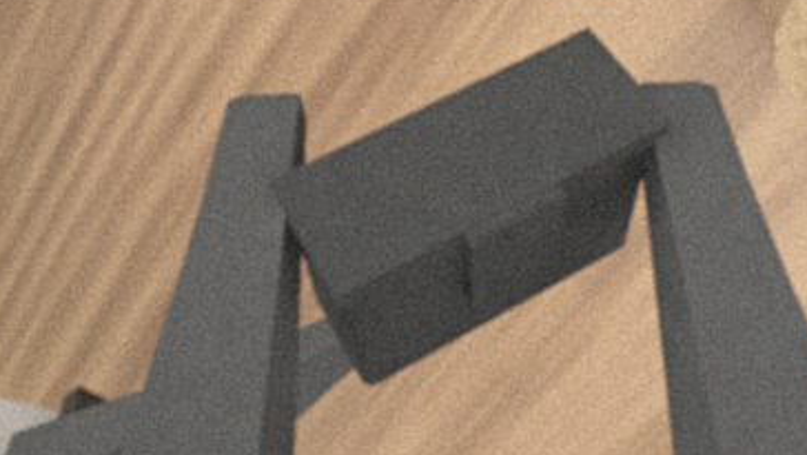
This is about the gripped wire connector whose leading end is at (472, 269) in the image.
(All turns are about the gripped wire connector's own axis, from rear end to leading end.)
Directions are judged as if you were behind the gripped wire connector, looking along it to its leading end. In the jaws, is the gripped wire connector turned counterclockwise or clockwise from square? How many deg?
29° counterclockwise
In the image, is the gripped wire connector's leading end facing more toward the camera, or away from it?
Away
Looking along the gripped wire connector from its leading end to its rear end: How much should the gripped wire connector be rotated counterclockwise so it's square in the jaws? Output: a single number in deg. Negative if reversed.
29
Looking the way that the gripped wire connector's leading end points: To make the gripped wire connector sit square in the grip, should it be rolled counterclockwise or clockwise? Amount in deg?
29° clockwise
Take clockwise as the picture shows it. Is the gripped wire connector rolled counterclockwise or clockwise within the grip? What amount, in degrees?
29° counterclockwise
